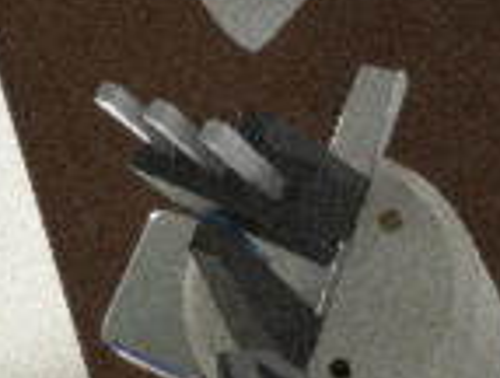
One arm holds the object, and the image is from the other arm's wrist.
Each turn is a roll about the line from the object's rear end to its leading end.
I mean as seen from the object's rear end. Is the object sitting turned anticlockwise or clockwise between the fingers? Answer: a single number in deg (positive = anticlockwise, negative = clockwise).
+9
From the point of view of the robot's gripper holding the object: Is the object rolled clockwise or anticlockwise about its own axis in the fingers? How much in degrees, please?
9° anticlockwise
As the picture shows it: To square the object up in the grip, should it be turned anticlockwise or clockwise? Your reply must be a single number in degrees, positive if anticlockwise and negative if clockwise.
+9
